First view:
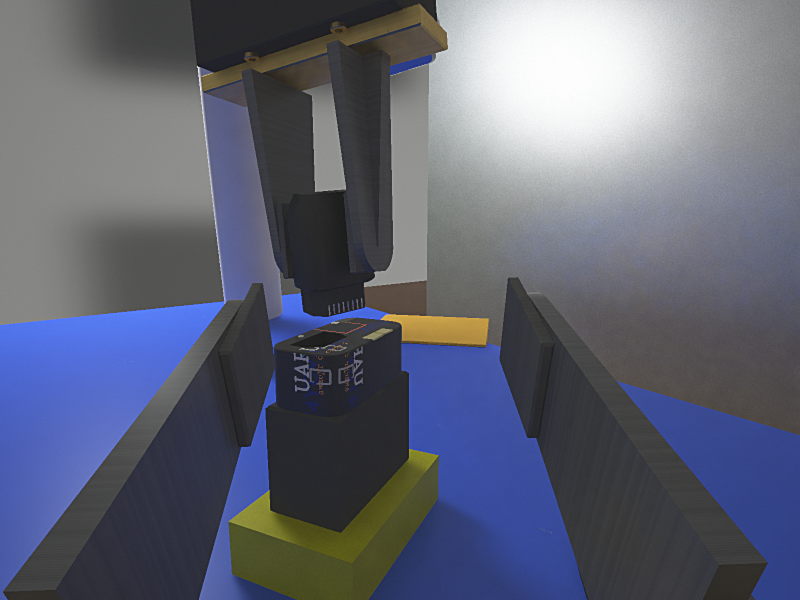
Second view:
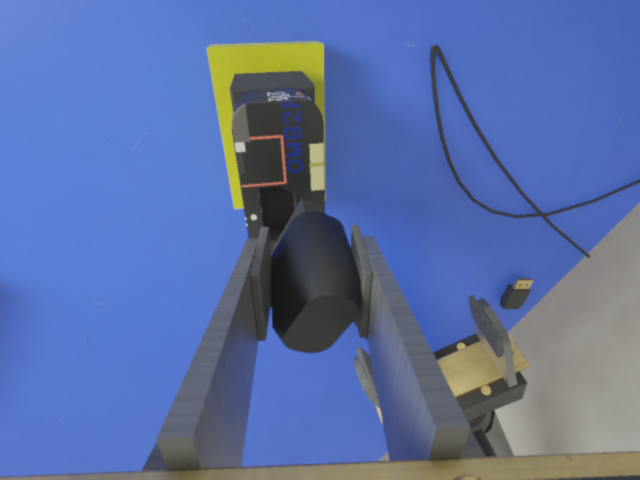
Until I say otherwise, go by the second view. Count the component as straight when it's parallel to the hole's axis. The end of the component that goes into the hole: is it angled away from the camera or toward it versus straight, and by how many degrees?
Toward the camera, 6°
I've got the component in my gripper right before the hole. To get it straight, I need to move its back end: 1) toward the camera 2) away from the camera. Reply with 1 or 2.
1
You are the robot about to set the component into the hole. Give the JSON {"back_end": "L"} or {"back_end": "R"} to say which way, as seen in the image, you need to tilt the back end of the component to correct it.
{"back_end": "R"}
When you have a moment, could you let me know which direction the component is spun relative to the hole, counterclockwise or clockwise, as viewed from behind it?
Clockwise
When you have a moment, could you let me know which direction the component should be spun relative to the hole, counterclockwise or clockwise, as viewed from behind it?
Counterclockwise
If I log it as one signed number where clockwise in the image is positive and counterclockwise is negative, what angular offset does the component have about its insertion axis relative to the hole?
30°
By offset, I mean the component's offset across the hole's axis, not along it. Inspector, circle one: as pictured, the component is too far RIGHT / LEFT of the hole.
Right
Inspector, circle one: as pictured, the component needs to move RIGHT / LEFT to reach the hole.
Left
